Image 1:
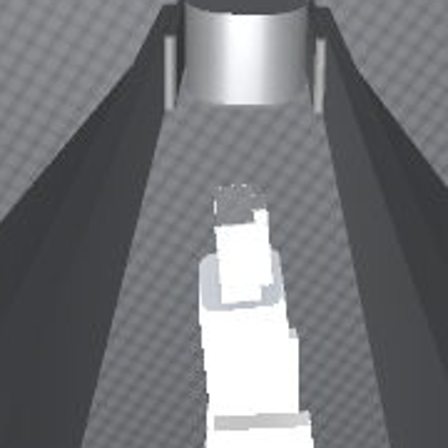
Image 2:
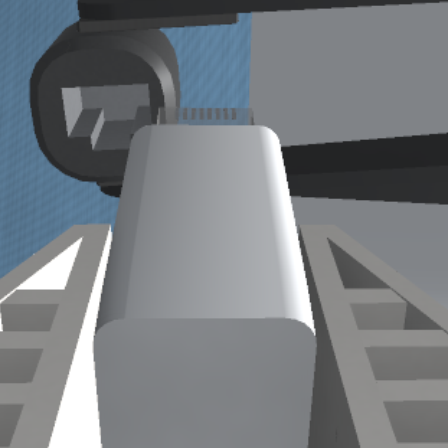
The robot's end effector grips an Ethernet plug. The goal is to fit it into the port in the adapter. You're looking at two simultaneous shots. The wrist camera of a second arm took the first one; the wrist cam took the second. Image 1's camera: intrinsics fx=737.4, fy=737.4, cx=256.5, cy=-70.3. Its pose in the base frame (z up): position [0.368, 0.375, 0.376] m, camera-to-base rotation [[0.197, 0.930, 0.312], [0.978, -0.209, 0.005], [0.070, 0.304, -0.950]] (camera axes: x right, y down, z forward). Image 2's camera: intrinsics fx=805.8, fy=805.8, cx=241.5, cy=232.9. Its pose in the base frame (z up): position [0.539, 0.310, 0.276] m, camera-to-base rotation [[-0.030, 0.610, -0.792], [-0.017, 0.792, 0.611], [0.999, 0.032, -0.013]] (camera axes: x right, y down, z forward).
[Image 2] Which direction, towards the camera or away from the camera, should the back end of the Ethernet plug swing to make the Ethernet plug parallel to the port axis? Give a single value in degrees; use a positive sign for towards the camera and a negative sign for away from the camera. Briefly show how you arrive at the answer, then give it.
Tip at (205, 131)
30 mm back along its center line: (205, 255)
If it were straight, that would be at (205, 228)
The difference has a component of 27.6 px away from the camera
At about 9.65 px/mm, that's 27.6 / 9.65 = 2.9 mm
Its back end leans asin(2.9 / 30) = 6° that way, so its tip points towards the camera
Final answer: 6

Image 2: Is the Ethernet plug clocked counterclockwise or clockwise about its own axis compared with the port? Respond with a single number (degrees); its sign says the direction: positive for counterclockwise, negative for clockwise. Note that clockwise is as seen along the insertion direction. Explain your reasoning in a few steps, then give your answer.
Across its tip, its midline runs from (159, 131) to (251, 131)
Matched to the port, that would run from (160, 133) to (251, 129)
So it's rolled about 4° clockwise
Final answer: -4

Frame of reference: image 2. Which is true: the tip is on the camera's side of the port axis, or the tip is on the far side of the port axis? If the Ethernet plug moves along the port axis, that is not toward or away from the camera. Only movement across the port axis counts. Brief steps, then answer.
Image 2: tip at (205, 131), port at (107, 110)
Image 1: tip at (233, 204), port at (241, 87)
Let g be the gap along the axis, d the offset away from image 2's camera, and s the offset to the right in image 2
s ≈ 13.4 mm
In image 2 it looks -2.4 mm out along the axis: 0.3 g + 0.94 d - 0.18 s = -2.4
In image 1 it looks 19.7 mm out along the axis: 0.9 g - 0.12 d + 0.42 s = 19.7
Solving: g = 15.0 mm, d = -4.8 mm
Final answer: Camera's side

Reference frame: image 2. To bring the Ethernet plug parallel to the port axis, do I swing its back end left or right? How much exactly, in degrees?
Left, 1 degree
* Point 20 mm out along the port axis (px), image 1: (239, 182)
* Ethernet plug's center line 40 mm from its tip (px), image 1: (251, 393)
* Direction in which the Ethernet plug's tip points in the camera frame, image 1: [-0.07, -0.97, -0.24]
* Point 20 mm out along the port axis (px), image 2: (89, 156)
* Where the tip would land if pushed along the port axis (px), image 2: (205, 100)
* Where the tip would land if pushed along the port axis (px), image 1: (235, 125)

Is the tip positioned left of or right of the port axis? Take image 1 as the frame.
Left

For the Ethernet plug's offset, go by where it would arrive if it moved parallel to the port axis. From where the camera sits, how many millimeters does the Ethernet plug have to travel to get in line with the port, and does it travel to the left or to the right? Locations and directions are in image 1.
1.0 mm, to the right
